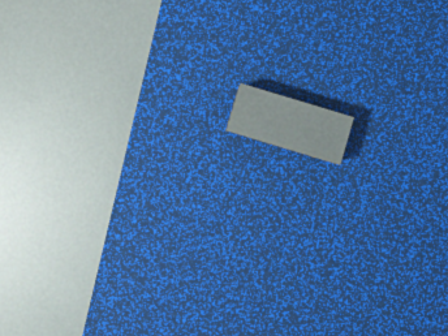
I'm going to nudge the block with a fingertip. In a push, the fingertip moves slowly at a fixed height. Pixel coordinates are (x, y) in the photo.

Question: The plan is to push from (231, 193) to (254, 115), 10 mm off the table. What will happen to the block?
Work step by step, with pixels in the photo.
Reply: In the photo, it goes mostly up.
The center of mass is at (287, 124).
The push's line passes left of the center of mass.
Pushing up, left of the center of mass, turns it clockwise.
Answer: It slides, and turns clockwise by about 40° (seen from above).
